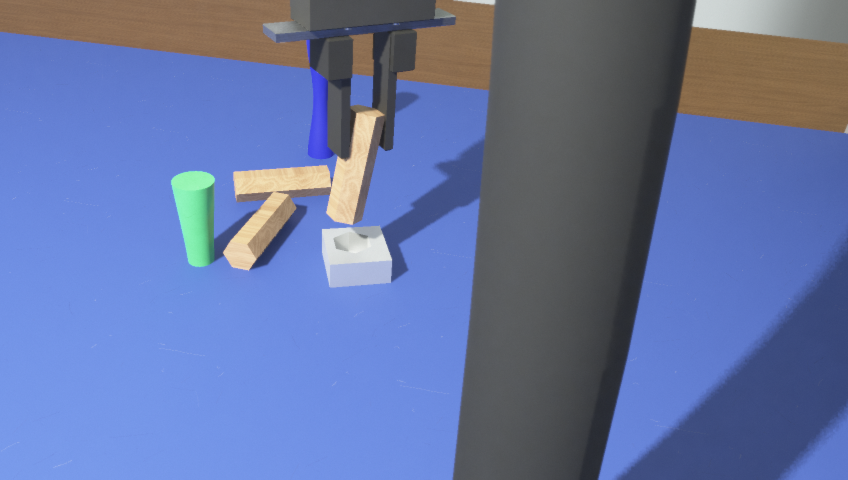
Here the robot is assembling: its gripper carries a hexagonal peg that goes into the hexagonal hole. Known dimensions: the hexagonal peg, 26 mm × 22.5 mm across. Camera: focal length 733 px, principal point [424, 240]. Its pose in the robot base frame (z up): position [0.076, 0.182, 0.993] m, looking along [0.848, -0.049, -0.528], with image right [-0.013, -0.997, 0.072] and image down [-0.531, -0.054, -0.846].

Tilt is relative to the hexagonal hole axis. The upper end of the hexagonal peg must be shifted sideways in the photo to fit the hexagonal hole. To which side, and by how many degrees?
Left, 10.1°
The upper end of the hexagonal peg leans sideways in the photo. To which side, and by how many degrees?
Right, 10.1°
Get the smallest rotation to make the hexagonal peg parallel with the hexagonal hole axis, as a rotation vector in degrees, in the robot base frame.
[-10, -8, 0]
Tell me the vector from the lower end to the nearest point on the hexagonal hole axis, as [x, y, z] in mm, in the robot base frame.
[5.1, -5.8, 0.0]
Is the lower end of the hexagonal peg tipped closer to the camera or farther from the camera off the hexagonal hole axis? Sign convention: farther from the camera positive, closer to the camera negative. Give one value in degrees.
-7.0
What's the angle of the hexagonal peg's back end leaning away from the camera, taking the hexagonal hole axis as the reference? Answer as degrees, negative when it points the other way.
7.0
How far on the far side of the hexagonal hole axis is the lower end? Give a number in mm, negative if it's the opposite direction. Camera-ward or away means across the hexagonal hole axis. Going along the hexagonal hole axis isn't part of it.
-4.7
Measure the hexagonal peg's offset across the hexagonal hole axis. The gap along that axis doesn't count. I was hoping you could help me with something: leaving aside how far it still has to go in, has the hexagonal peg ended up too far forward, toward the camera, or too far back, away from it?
forward
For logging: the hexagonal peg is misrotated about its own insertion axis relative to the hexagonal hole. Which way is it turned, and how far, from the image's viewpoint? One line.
counterclockwise 18.0 degrees
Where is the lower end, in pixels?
[344, 216]
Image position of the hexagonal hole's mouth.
[352, 242]
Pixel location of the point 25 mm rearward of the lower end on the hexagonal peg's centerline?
[351, 184]
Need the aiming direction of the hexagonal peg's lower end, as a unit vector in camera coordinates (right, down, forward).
[-0.24, 0.89, 0.40]
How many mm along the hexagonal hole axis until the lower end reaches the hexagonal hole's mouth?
24.5 mm
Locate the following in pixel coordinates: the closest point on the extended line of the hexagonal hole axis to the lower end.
[352, 213]
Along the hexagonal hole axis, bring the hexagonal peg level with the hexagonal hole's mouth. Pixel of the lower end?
[343, 245]
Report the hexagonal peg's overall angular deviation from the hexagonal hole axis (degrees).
12.3
